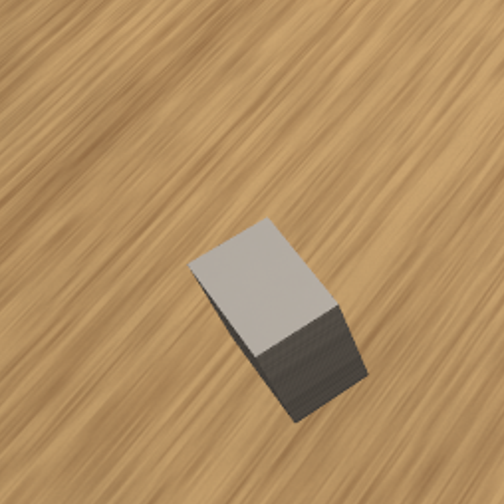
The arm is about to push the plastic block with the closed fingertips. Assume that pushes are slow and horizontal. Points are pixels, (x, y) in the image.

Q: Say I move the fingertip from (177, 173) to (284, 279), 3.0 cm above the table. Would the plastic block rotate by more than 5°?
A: Yes
